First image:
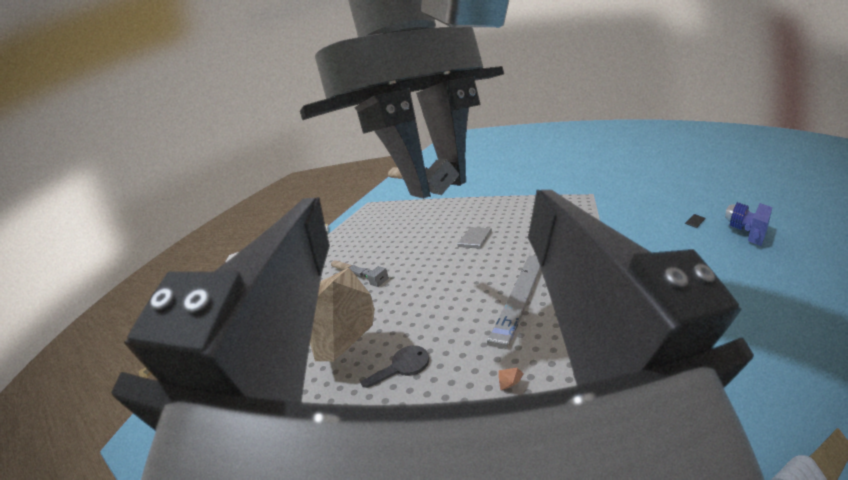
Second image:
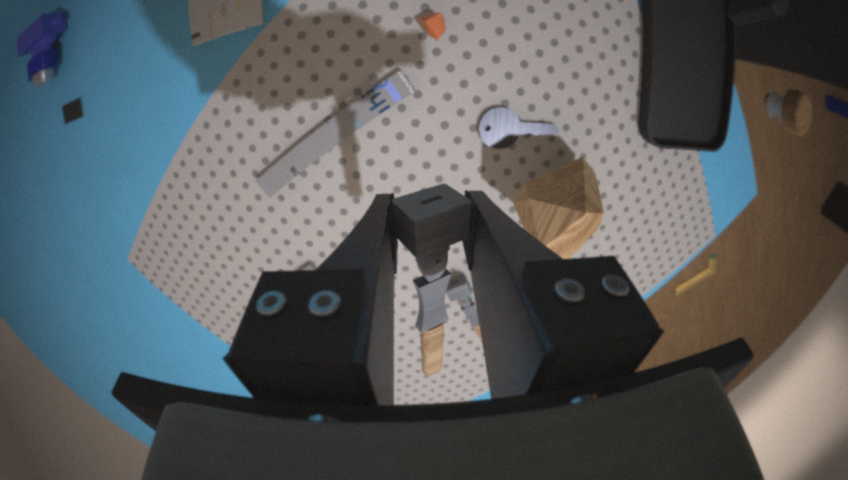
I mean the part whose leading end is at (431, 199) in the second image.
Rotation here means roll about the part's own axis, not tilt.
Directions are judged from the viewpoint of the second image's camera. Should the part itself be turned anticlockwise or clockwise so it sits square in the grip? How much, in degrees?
29° clockwise
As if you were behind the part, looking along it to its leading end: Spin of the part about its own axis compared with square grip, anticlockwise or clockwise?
clockwise
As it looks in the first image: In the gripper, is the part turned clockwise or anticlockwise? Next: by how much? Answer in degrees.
29° anticlockwise
